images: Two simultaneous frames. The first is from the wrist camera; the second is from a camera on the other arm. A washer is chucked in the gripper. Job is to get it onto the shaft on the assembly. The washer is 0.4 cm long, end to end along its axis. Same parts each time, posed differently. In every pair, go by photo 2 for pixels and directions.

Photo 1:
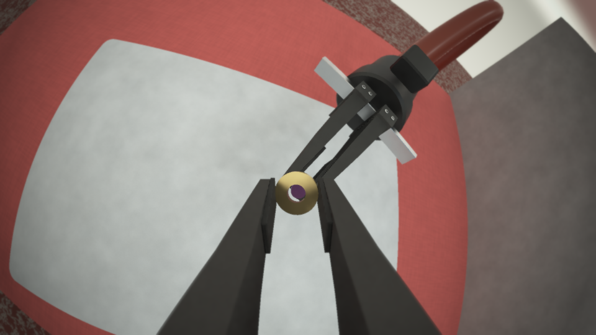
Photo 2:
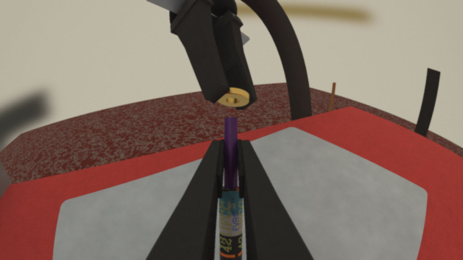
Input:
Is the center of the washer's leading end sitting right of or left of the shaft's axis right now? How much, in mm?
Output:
Right, 1.3 mm
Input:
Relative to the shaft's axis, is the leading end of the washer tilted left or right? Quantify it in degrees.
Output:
Left, 5°
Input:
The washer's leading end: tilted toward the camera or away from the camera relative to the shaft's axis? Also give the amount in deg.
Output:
Toward, 6°
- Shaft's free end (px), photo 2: (230, 118)
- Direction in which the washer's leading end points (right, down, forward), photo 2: [-0.08, 0.97, -0.25]
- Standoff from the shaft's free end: 12.3 mm

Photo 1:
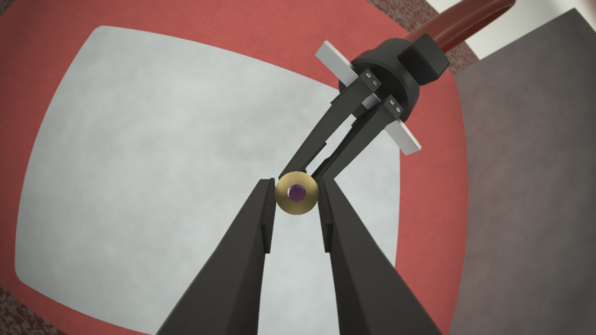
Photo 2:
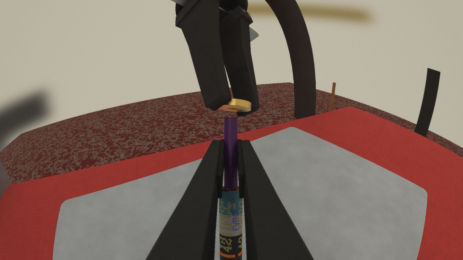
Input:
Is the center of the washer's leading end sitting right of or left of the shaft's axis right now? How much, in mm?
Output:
Right, 2.3 mm
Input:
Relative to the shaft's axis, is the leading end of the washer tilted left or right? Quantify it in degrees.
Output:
Left, 5°
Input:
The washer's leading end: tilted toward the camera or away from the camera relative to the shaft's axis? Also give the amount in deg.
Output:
Away, 5°
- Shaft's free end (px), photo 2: (230, 118)
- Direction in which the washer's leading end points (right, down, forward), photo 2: [-0.08, 0.99, -0.06]
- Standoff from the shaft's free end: 6.0 mm

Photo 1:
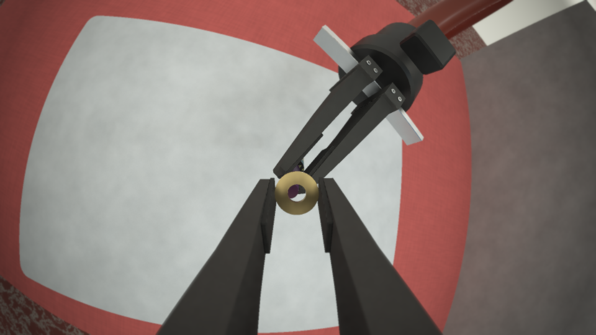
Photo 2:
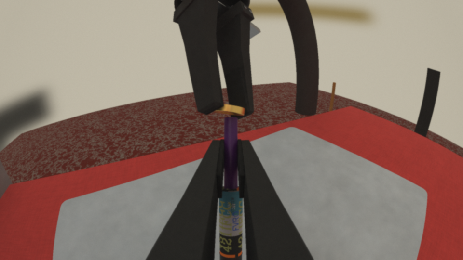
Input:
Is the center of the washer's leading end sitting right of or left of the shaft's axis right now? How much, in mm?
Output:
Left, 2.4 mm
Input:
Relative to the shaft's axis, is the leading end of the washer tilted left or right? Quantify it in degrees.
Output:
Left, 7°
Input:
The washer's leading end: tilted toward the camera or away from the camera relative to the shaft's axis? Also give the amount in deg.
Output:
Away, 9°
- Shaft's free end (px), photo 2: (230, 118)
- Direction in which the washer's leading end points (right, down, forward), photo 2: [-0.13, 0.99, 0.01]
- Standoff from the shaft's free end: 2.9 mm

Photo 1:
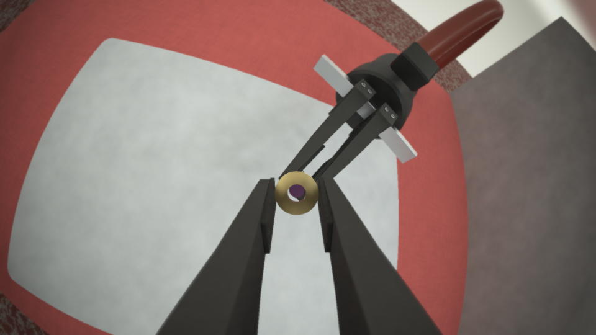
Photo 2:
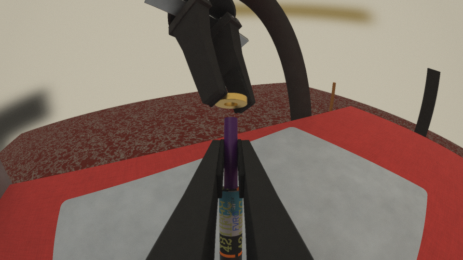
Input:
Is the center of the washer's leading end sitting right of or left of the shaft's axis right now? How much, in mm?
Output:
0.0 mm
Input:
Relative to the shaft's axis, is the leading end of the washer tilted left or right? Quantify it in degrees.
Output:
0°
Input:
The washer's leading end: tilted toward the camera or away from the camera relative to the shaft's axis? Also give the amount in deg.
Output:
0°
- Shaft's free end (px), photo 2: (230, 118)
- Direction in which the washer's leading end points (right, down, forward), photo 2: [0.00, 0.99, -0.15]
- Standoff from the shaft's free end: 9.8 mm

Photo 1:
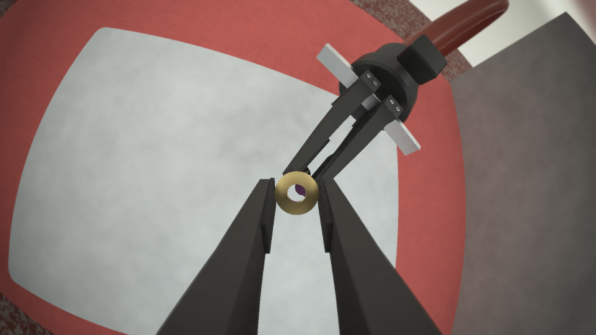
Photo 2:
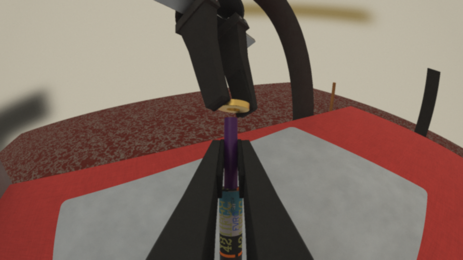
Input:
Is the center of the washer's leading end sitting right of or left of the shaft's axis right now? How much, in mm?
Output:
Right, 1.7 mm
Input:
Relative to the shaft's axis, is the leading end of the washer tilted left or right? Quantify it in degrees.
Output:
Left, 4°
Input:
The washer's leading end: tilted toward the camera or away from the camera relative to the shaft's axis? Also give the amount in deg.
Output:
Away, 2°
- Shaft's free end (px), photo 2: (230, 118)
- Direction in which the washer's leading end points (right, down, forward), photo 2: [-0.06, 0.99, -0.11]
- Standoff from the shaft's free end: 7.0 mm
